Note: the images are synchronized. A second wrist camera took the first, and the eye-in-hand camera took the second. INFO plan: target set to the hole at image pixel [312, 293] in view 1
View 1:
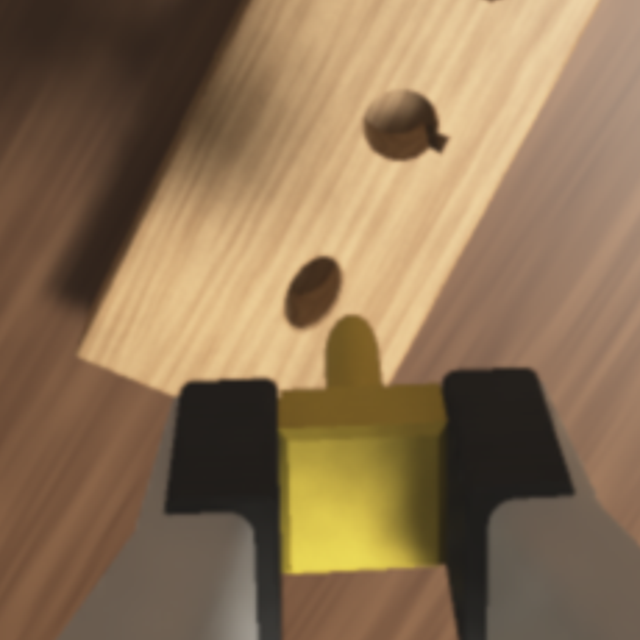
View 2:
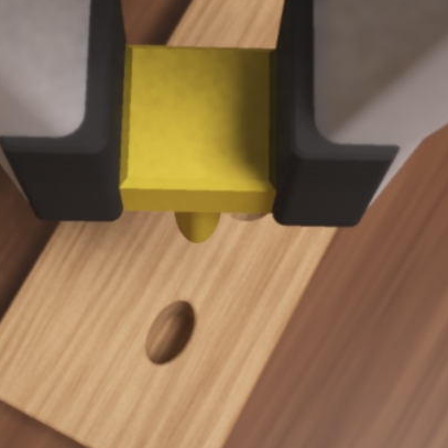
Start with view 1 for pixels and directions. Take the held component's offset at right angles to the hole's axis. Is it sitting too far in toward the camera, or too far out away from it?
Too far in toward the camera

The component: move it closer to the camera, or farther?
Farther

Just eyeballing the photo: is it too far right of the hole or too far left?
It's too far right.

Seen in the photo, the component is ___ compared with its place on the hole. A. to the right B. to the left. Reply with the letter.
A

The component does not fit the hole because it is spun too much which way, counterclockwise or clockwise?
counterclockwise
